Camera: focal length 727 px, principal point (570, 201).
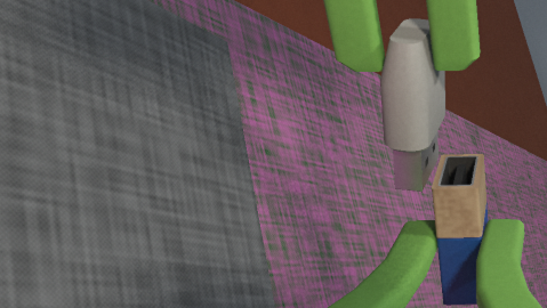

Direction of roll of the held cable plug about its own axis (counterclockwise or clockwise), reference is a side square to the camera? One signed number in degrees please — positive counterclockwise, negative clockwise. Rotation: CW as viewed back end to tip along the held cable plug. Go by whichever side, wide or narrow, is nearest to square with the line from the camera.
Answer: -16
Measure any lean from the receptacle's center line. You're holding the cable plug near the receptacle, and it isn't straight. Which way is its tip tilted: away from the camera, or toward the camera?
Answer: away
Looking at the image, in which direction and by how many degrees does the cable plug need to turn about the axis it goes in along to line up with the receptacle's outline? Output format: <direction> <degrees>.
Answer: counterclockwise 7
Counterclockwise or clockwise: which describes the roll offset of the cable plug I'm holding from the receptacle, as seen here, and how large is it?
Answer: Clockwise, 7°.
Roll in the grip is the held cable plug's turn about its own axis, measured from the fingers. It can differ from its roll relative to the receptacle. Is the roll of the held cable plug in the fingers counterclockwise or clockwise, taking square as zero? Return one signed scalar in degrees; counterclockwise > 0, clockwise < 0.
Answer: -7
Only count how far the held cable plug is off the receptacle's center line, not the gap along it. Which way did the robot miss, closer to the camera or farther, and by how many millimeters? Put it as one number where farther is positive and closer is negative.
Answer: -2.4 mm
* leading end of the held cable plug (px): (417, 173)
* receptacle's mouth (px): (458, 170)
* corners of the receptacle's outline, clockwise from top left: (447, 157), (476, 156), (471, 185), (440, 185)
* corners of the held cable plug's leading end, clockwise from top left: (413, 155), (438, 158), (422, 192), (395, 189)
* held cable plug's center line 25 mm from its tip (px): (412, 34)
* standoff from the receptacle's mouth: 1.2 mm
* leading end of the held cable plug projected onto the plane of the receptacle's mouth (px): (418, 179)
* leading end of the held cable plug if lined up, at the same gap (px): (458, 164)
